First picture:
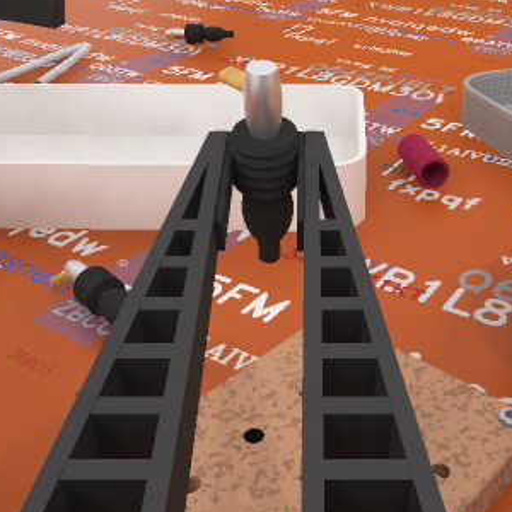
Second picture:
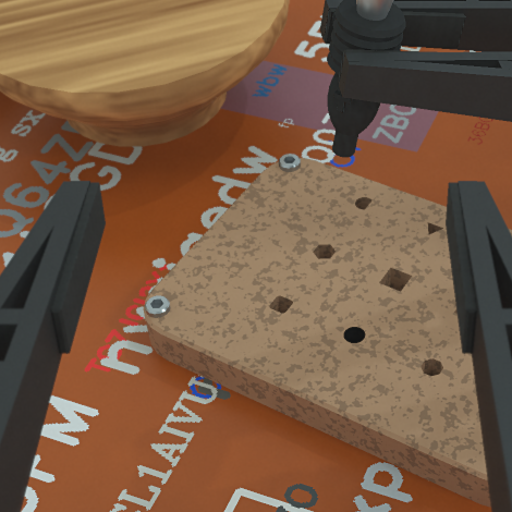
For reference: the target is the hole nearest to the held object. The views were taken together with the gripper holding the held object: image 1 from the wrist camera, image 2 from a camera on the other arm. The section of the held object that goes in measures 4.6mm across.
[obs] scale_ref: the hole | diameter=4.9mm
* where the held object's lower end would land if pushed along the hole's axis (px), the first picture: [276, 436]
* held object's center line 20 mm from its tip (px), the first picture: [266, 180]
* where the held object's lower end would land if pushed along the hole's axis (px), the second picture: [351, 317]
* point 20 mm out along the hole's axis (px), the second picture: [351, 273]
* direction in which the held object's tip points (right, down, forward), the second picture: [-0.16, 0.74, 0.65]
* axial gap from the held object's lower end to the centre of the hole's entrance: 50 mm
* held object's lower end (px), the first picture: [269, 256]
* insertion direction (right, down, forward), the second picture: [0.04, 0.71, 0.70]
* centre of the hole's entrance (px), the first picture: [253, 435]

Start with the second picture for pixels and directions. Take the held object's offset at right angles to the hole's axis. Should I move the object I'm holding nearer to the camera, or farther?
I should move it nearer.

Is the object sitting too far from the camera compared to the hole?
Yes

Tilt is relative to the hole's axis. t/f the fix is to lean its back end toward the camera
true

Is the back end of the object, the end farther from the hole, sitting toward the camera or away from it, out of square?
Away from it
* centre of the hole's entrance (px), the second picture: [354, 334]
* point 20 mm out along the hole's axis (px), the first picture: [250, 367]

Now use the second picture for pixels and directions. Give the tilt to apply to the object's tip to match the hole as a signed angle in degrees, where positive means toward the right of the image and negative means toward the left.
+11.6°

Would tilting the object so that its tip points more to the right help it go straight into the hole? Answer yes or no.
yes
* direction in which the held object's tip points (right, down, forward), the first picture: [0.00, 0.80, 0.60]
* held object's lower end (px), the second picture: [343, 150]

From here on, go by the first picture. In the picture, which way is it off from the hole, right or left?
right

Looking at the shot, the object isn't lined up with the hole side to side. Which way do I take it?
Left
